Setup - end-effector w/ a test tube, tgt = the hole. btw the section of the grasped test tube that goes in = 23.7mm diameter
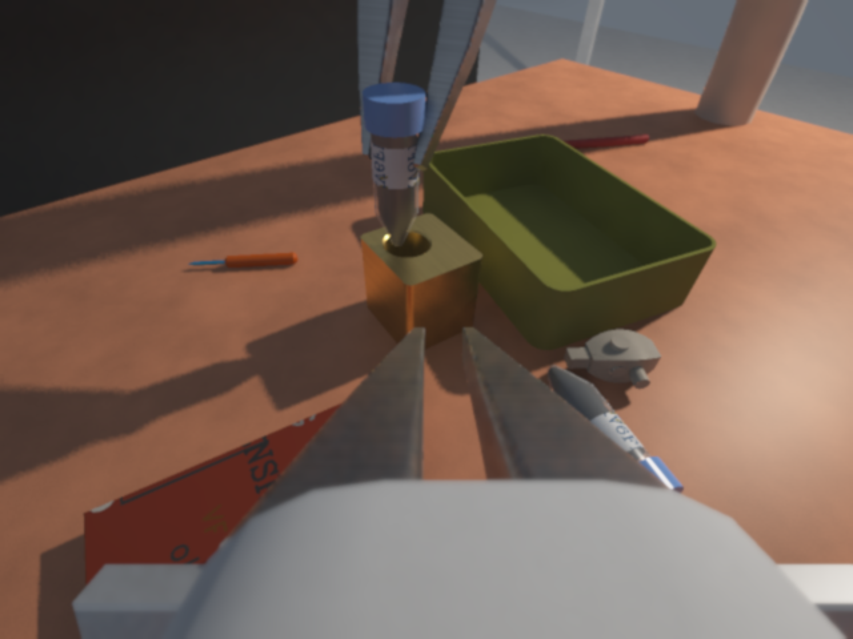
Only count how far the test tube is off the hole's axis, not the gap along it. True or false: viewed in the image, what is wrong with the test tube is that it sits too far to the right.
False

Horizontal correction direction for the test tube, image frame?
right
